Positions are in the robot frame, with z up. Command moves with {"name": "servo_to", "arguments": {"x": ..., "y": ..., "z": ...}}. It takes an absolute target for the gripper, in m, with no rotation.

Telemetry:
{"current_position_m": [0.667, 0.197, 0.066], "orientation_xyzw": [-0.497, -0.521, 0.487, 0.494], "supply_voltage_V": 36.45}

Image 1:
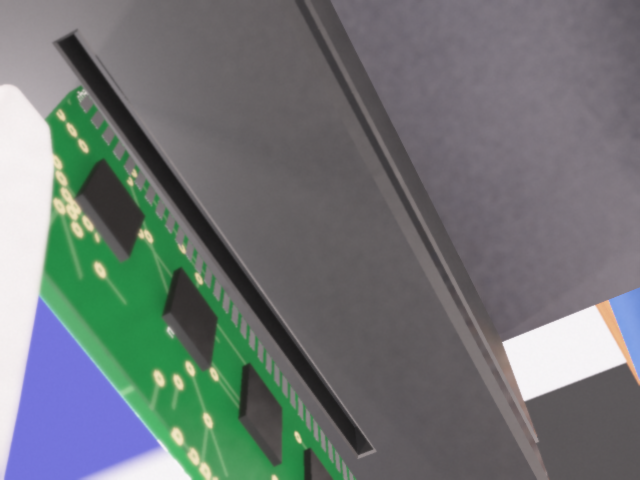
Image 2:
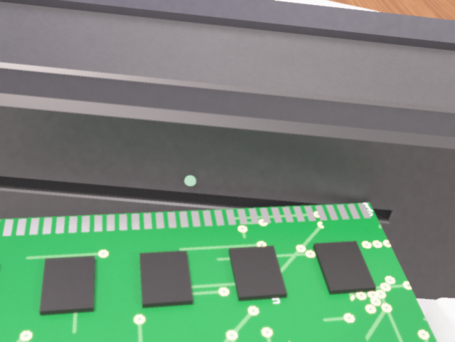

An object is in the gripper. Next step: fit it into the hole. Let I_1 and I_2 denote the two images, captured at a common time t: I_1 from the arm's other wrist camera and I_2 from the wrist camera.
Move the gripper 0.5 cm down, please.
{"name": "servo_to", "arguments": {"x": 0.667, "y": 0.197, "z": 0.061}}
